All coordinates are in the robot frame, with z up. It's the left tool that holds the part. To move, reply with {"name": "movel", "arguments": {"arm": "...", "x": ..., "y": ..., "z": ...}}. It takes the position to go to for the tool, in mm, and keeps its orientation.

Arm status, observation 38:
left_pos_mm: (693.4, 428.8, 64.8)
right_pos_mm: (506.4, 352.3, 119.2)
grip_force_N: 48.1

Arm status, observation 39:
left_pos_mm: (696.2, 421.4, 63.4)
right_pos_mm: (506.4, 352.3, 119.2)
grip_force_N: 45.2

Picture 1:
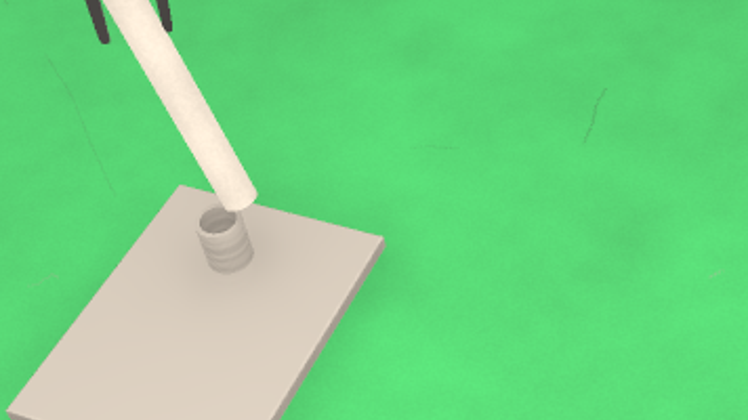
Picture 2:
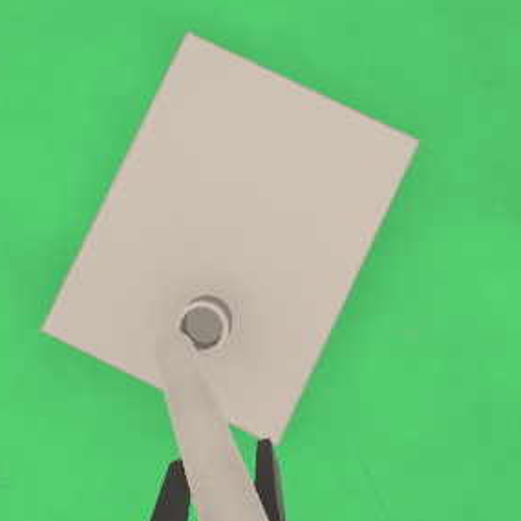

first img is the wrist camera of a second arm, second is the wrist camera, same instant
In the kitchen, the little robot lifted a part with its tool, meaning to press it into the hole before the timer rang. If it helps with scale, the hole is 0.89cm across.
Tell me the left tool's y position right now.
421.4
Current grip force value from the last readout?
45.2 N
